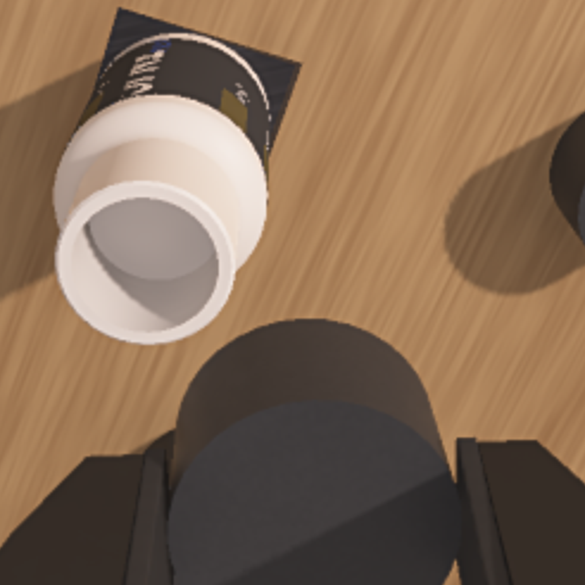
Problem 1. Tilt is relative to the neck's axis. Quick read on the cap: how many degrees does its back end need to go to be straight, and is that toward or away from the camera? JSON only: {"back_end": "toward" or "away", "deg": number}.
{"back_end": "away", "deg": 3}

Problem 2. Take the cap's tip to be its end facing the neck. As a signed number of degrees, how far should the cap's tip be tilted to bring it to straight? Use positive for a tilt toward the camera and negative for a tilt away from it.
+3°

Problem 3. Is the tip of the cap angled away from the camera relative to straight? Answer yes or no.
yes

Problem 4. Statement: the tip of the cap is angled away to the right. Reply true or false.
false

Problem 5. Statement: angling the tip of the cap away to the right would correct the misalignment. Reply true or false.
true

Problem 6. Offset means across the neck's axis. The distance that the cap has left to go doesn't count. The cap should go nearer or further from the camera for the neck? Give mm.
Nearer, 4.0 mm.

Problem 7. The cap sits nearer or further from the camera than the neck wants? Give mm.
Further, 4.0 mm.

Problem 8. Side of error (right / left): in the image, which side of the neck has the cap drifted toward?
Right

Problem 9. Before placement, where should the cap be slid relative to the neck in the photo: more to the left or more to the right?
It should be slid more to the left.

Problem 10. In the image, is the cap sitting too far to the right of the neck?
Yes
